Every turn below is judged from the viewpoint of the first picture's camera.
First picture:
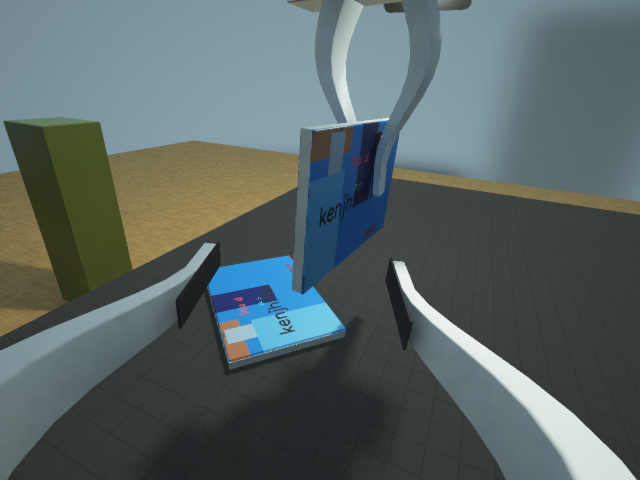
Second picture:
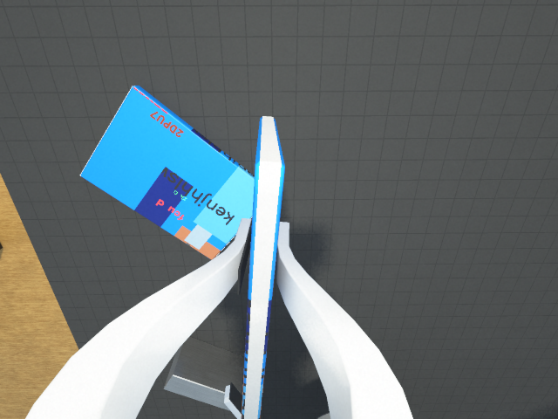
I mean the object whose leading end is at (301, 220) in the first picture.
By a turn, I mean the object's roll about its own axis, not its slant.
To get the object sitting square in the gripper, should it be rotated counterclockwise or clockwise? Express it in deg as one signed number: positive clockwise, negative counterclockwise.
-5
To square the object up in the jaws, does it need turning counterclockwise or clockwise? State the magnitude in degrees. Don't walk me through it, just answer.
5 deg counterclockwise
